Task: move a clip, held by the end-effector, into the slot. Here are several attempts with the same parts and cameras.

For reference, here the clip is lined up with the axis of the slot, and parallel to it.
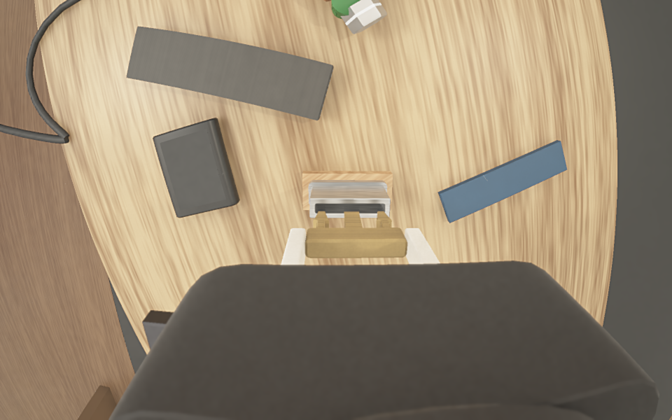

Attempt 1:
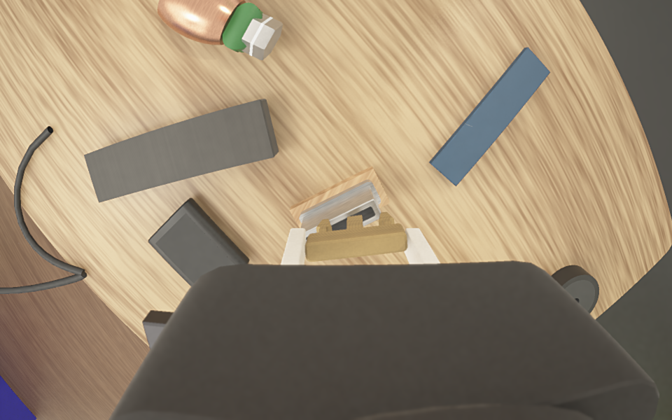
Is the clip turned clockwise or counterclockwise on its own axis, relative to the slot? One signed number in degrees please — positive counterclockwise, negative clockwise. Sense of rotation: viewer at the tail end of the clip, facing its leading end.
-20
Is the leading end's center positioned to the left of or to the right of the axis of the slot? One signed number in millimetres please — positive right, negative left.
7.3
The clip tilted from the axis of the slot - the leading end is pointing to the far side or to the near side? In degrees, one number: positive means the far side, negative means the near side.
4

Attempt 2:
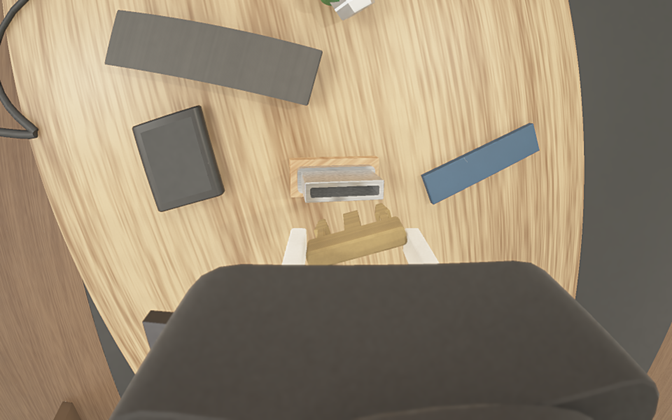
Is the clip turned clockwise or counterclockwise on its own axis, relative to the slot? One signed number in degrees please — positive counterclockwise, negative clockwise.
16
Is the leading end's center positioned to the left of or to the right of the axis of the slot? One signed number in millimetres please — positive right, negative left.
0.0

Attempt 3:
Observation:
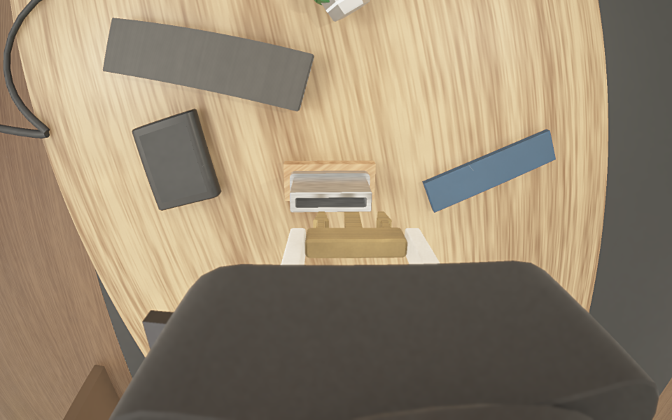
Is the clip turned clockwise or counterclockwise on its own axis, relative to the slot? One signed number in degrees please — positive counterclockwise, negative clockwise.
0
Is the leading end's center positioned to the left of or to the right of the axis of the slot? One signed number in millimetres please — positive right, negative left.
8.9
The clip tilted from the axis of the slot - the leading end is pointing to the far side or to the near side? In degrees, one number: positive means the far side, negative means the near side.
5

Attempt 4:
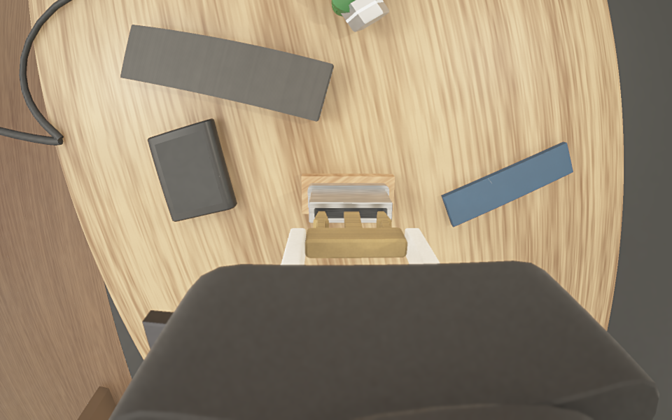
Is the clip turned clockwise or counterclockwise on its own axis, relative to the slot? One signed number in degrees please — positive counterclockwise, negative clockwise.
0
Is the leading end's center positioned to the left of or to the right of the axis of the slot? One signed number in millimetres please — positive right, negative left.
0.0
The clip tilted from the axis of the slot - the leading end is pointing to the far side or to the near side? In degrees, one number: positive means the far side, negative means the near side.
0

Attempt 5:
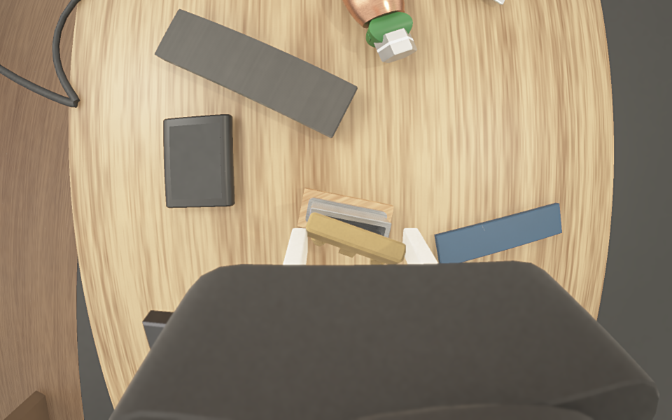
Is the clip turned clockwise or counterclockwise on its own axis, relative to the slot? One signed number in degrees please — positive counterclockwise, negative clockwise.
-9
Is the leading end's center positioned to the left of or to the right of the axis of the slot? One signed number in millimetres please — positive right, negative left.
-1.9
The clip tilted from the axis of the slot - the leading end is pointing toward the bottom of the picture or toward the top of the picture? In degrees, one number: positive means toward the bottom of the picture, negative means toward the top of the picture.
21

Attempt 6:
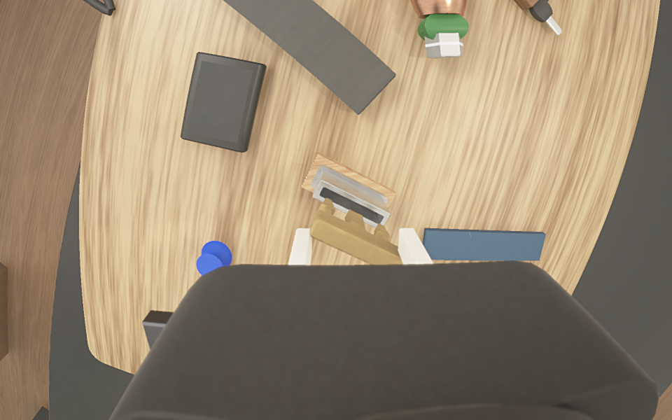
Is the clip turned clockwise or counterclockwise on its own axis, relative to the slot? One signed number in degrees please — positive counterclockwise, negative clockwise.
0
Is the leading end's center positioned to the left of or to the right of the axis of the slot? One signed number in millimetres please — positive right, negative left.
-0.2
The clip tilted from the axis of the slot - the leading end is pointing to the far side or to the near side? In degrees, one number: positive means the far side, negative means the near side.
0

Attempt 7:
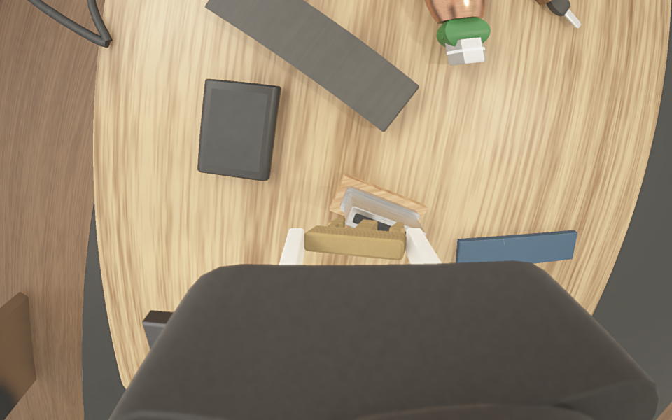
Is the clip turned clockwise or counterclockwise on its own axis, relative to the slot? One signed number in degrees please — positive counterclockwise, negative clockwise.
21
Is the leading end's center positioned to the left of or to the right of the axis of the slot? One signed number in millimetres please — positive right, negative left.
-6.9
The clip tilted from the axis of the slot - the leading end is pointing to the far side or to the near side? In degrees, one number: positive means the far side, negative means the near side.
13
